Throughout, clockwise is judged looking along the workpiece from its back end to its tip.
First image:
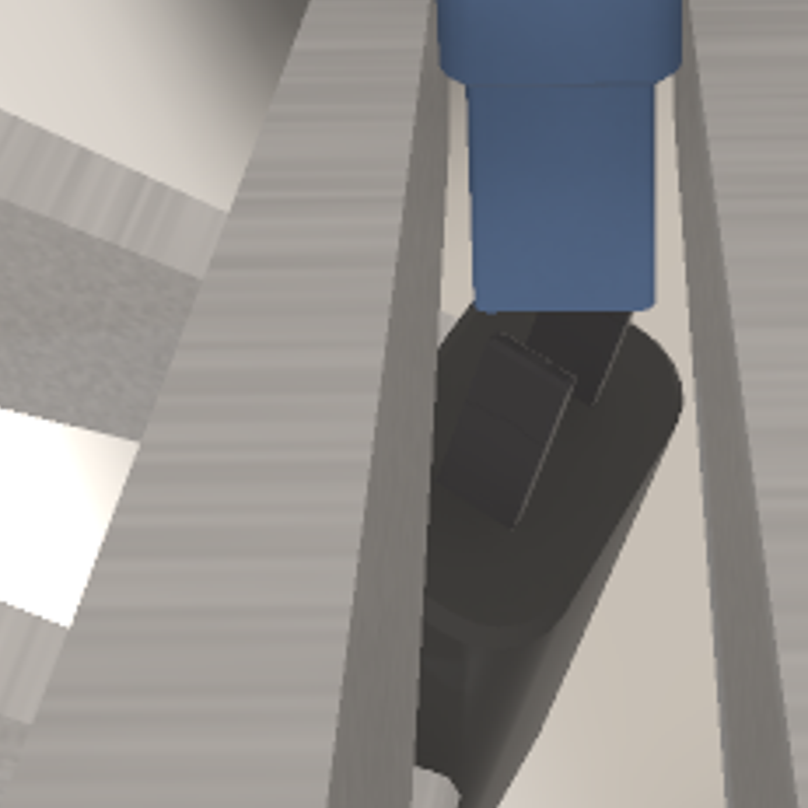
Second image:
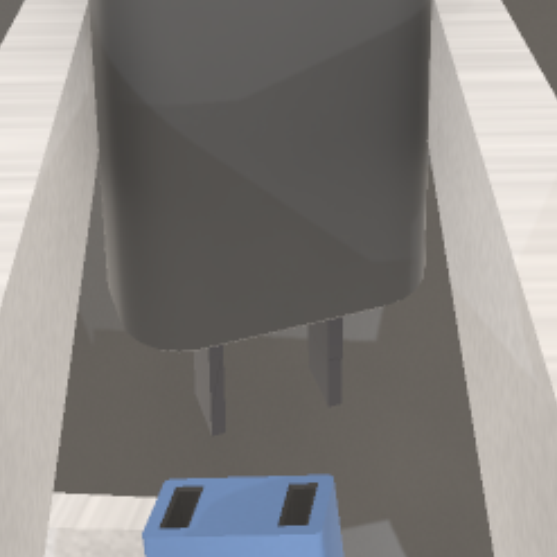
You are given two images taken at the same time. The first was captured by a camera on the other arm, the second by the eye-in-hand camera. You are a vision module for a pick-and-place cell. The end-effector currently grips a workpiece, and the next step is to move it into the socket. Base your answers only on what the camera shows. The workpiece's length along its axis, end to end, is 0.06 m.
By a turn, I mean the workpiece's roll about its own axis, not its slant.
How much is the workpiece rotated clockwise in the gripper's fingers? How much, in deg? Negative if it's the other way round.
-18
